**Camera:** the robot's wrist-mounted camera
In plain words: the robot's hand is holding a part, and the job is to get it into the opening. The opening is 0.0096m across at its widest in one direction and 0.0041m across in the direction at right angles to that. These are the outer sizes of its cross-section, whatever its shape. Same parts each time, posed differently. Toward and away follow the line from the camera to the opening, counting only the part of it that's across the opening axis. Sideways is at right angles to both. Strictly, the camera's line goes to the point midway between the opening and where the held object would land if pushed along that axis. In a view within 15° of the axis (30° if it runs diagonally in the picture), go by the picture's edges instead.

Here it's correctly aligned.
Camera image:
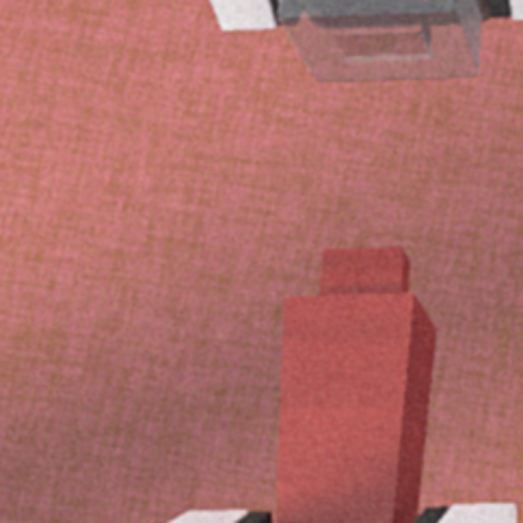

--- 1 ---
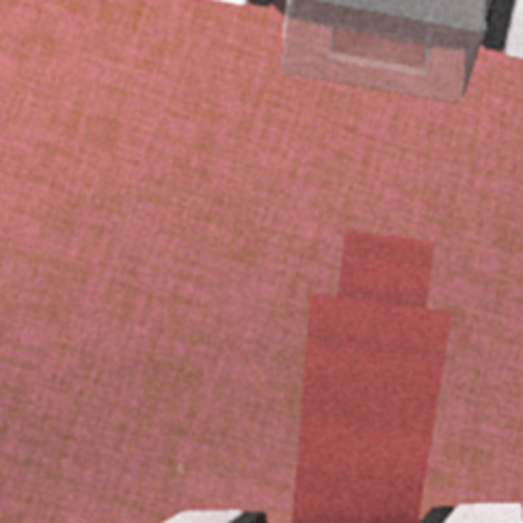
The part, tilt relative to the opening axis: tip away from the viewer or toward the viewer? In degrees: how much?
23 degrees toward
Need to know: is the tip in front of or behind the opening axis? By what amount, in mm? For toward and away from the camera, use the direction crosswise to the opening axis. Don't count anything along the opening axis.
0.0 mm
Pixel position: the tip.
x=390, y=237

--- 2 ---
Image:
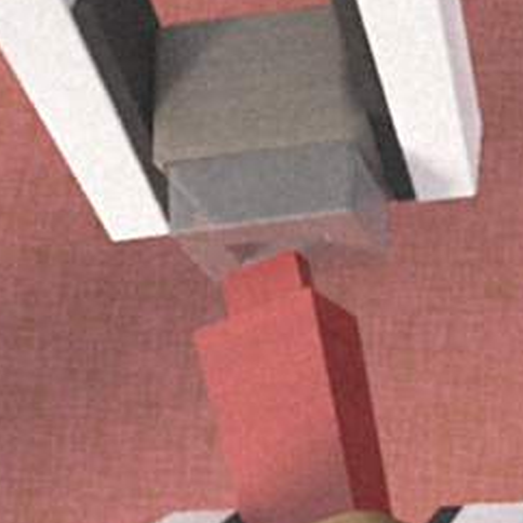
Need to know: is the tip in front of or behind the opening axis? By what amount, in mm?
0.1 mm in front
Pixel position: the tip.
x=264, y=266

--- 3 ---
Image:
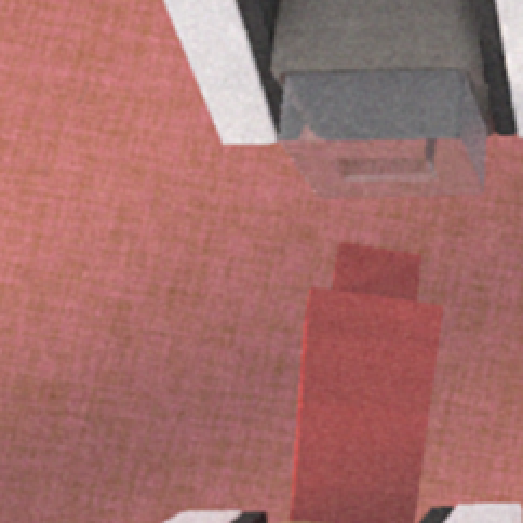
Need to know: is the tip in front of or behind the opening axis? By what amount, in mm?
1.6 mm in front
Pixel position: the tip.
x=379, y=253

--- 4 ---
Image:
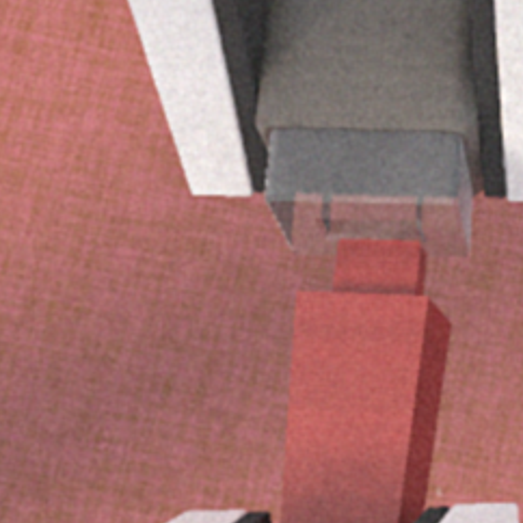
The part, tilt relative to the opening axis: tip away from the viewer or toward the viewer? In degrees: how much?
7 degrees toward
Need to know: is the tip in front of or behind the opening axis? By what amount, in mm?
2.9 mm in front
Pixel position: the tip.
x=383, y=244

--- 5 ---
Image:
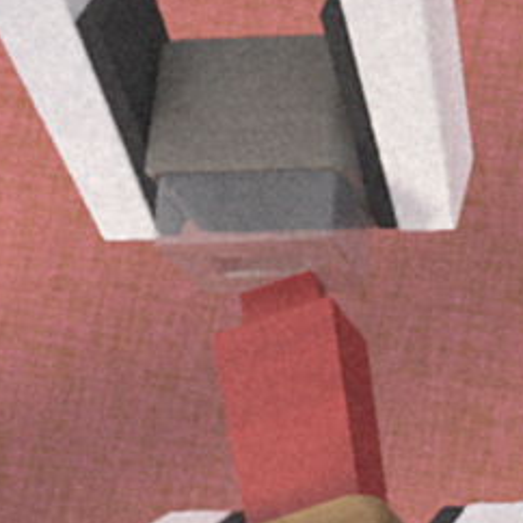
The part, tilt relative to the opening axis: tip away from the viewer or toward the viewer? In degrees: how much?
15 degrees away
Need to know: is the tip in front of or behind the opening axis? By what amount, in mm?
0.1 mm behind
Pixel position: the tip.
x=282, y=287

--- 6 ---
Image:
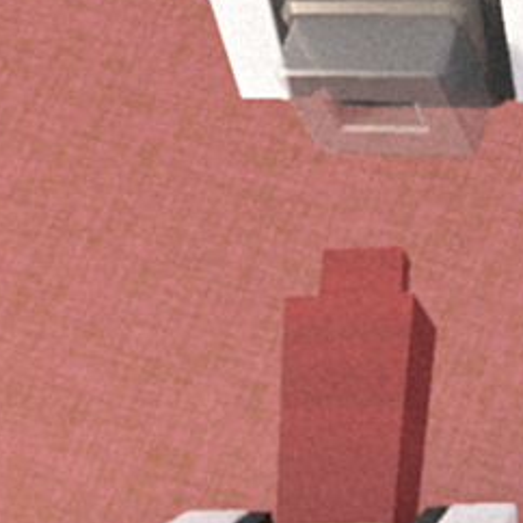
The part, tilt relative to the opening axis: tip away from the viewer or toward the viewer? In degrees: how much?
5 degrees toward
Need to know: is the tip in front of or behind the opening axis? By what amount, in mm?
0.9 mm behind
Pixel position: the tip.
x=367, y=253

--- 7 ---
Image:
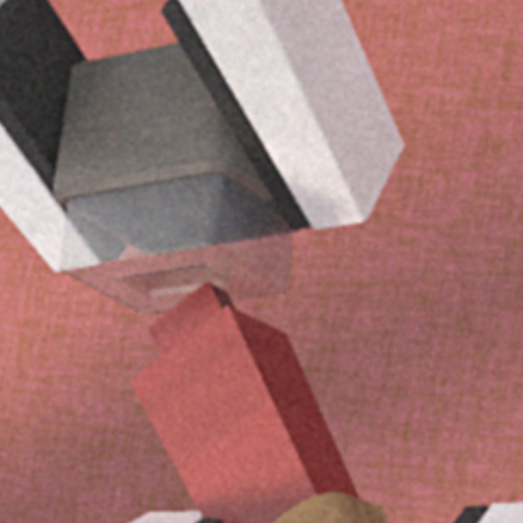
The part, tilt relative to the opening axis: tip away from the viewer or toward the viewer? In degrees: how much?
19 degrees away
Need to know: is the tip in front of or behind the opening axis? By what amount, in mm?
1.2 mm behind
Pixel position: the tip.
x=186, y=307
